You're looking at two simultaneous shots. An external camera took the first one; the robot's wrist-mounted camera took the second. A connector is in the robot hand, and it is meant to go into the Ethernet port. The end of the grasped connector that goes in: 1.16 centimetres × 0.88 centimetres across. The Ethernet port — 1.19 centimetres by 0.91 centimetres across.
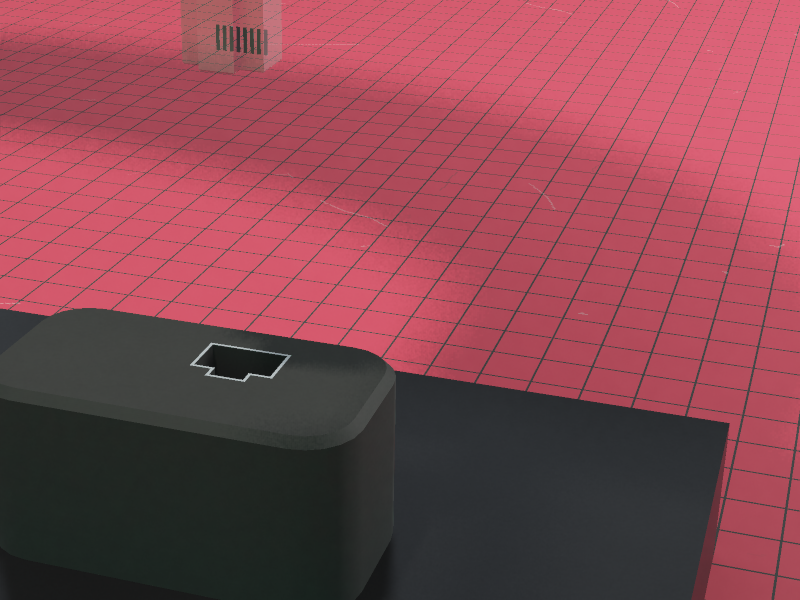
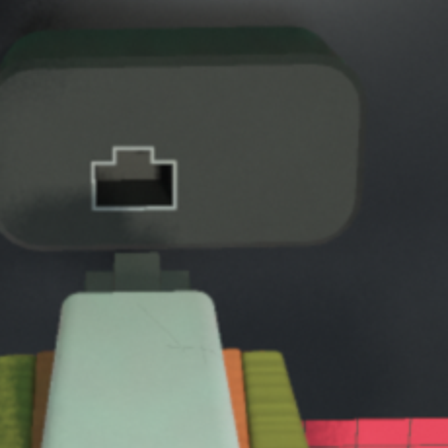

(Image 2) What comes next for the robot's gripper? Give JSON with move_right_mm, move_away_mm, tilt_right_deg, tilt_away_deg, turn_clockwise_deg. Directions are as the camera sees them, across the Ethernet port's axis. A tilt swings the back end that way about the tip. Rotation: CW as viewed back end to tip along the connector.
{"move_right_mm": 0.0, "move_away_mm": 0.1, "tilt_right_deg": 0, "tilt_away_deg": 0, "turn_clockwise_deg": 0}
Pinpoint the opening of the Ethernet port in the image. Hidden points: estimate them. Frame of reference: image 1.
x=240, y=360
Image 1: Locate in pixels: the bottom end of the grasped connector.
x=232, y=62
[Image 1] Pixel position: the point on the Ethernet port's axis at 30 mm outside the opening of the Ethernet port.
x=235, y=166
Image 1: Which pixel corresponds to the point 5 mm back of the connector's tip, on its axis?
x=231, y=25
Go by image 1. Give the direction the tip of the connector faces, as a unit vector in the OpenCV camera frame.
[-0.02, 0.91, 0.42]
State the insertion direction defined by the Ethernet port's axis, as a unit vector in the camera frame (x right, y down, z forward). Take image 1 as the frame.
[-0.02, 0.91, 0.41]
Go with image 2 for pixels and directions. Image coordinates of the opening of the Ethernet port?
x=134, y=185
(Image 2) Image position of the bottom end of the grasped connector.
x=137, y=297
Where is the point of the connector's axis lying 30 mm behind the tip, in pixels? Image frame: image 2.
x=139, y=424
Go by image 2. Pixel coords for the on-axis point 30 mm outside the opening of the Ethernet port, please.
x=136, y=253
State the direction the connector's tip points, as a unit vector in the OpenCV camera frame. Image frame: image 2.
[0.00, -0.32, 0.95]
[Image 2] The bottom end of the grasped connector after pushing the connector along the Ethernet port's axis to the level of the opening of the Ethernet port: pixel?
x=133, y=185
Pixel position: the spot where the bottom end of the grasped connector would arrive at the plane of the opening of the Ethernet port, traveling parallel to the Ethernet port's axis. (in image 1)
x=240, y=360
